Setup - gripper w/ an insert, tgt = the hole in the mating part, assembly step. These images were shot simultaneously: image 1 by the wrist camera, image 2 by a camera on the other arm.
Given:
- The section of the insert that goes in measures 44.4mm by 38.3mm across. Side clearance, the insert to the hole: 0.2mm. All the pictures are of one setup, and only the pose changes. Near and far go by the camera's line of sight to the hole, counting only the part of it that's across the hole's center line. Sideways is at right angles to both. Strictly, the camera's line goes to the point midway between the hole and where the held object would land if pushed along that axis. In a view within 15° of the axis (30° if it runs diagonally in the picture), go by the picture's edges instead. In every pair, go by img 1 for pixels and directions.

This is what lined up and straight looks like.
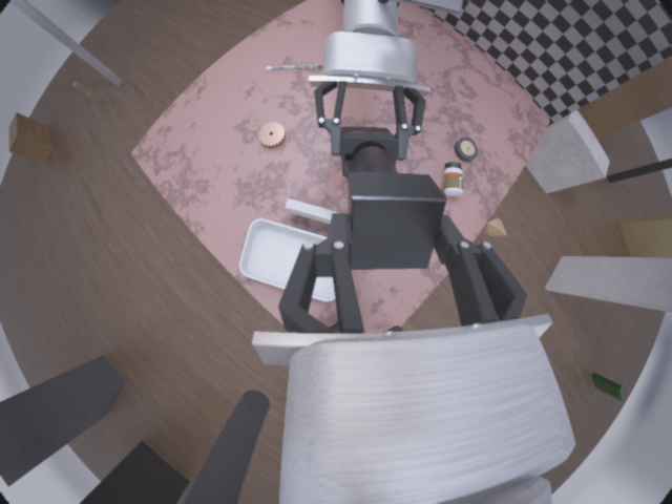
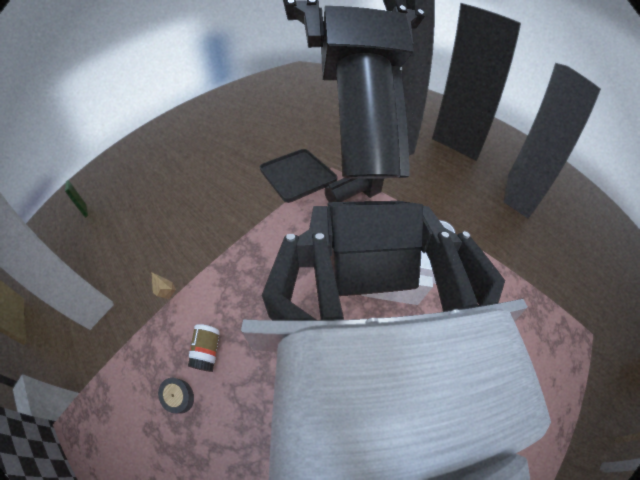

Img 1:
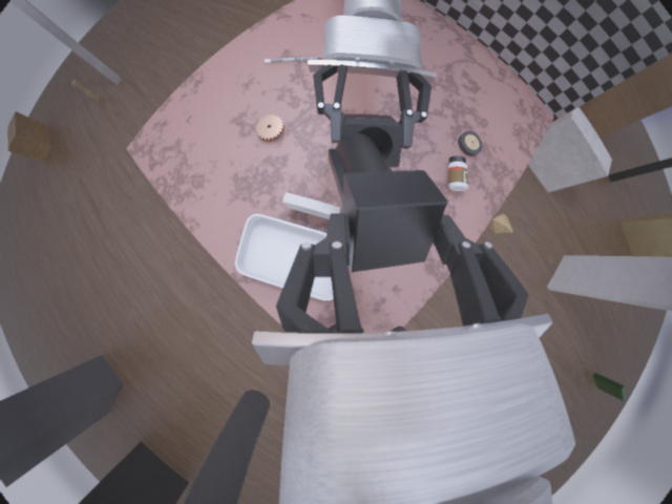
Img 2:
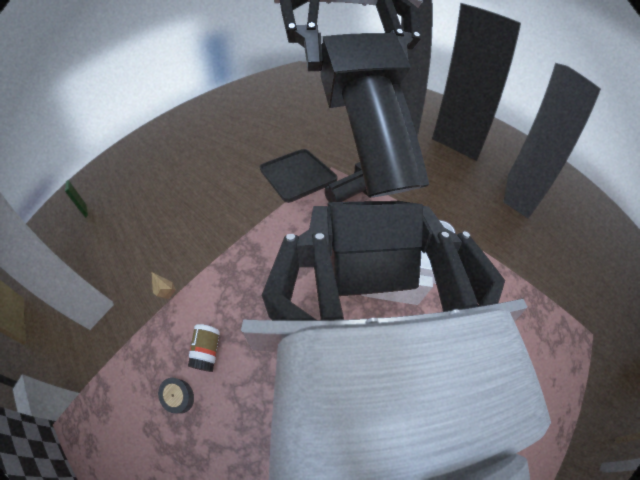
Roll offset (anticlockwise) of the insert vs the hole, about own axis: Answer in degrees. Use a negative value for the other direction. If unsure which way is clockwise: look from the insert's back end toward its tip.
0.0

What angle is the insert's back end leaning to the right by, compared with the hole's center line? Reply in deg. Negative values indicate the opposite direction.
6.1

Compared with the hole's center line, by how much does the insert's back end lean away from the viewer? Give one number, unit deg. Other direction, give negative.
10.7
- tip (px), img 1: (354, 151)
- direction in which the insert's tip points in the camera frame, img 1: [-0.16, -0.75, 0.65]
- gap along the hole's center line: 7 mm
